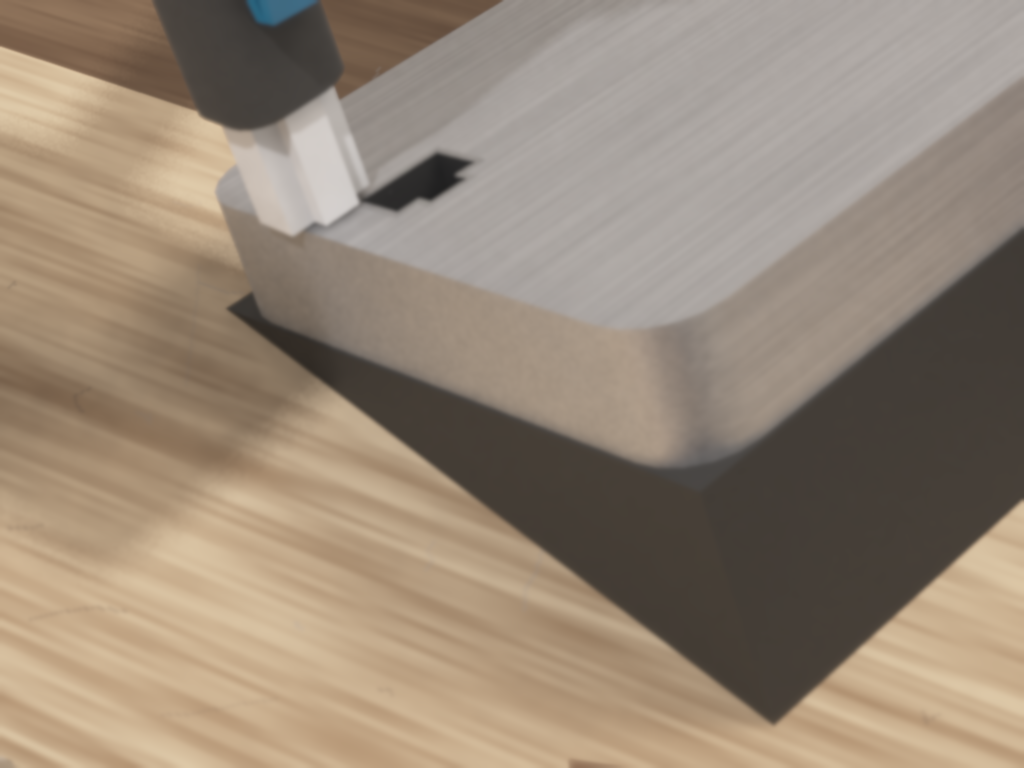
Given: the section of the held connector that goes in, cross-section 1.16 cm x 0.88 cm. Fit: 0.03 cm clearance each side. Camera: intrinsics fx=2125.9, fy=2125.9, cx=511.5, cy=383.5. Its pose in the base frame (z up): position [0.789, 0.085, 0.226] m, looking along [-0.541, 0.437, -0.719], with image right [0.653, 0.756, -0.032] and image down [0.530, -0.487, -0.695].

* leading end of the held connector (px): [315, 205]
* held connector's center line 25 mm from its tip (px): [242, 14]
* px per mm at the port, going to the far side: 3.6
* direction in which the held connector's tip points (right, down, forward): [0.27, 0.79, 0.56]

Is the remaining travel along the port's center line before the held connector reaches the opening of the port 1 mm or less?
yes
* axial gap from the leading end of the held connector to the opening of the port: 0.5 mm
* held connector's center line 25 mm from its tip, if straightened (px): [245, 8]
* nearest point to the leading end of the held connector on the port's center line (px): [416, 178]
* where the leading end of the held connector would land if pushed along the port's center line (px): [317, 208]

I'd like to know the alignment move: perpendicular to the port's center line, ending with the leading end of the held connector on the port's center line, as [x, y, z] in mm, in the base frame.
[6.7, 9.8, 2.6]

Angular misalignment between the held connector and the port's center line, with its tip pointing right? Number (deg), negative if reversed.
1.1

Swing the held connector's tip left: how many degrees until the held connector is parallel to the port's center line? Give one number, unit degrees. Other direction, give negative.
1.1

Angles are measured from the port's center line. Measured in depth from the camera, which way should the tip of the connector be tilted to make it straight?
Toward the camera

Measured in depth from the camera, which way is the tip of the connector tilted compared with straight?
Away from the camera

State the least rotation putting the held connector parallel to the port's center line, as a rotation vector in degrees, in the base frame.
[-2, -2, -1]

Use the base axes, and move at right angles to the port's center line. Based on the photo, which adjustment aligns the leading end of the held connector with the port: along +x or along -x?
+x

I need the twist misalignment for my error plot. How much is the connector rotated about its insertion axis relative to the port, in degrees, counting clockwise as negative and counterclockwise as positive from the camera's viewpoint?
-2.0°

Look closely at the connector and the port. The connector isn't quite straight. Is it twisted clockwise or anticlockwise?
clockwise

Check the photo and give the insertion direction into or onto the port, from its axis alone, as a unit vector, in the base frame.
[0.33, 0.02, -0.94]
